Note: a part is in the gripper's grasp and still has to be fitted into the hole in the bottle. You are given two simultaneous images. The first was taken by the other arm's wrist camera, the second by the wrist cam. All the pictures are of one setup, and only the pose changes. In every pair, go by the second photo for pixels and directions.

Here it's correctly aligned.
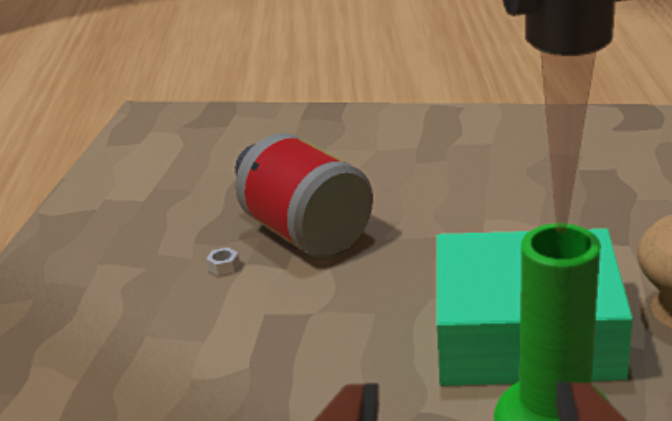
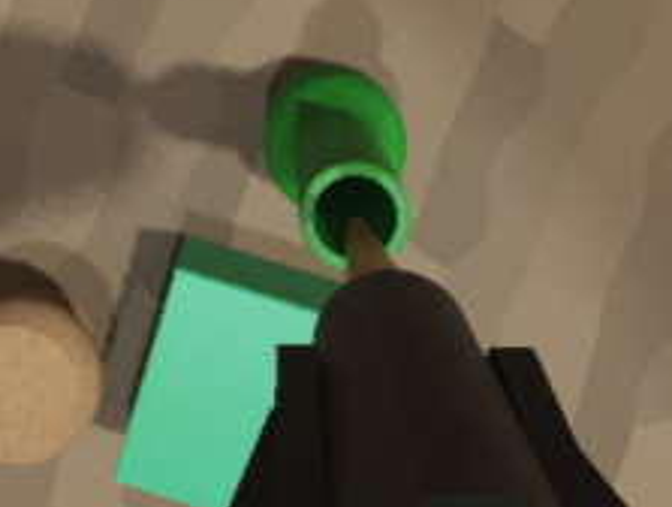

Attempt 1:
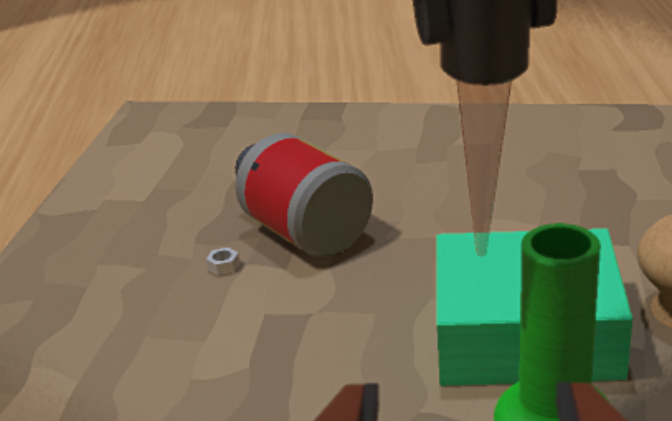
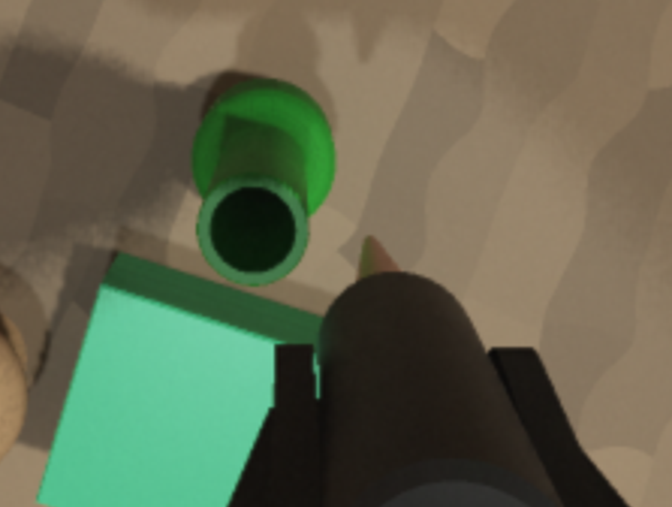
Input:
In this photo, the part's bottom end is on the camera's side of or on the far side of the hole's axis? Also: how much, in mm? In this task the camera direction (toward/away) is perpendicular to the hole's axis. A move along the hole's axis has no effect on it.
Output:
3 mm to the far side
